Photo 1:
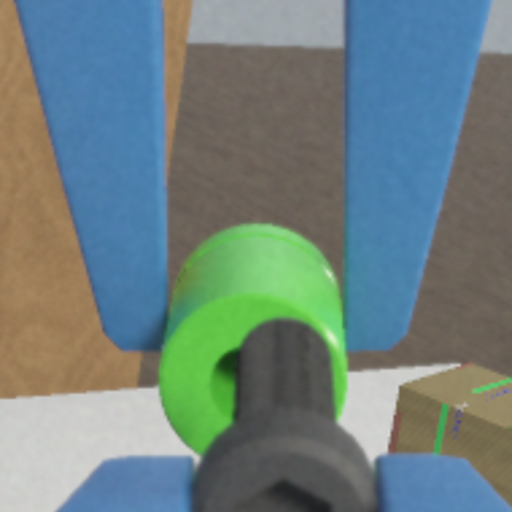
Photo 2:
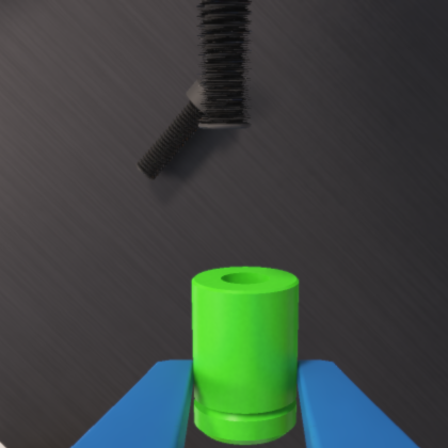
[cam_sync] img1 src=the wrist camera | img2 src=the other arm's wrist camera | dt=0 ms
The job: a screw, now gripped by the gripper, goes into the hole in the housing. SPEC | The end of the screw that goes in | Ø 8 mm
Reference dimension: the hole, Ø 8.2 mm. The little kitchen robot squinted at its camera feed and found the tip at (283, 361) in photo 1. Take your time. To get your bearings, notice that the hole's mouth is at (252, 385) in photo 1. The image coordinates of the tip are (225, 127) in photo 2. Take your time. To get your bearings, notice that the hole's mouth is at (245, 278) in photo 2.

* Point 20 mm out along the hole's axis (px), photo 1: (249, 462)
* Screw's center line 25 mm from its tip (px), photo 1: (284, 476)
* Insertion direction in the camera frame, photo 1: [0.01, -0.29, 0.96]
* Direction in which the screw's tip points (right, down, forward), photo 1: [0.01, -0.29, 0.96]
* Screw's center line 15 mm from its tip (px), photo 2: (224, 17)
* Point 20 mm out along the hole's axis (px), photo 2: (245, 156)
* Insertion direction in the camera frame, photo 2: [0.00, 0.96, 0.28]
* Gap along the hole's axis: 25 mm
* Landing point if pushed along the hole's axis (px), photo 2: (226, 294)
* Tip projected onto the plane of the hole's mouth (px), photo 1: (283, 274)
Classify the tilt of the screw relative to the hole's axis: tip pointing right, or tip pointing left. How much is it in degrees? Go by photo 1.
0°
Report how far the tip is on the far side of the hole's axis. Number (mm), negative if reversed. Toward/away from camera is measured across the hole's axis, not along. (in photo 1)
-11
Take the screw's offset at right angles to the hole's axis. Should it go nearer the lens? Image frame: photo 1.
No
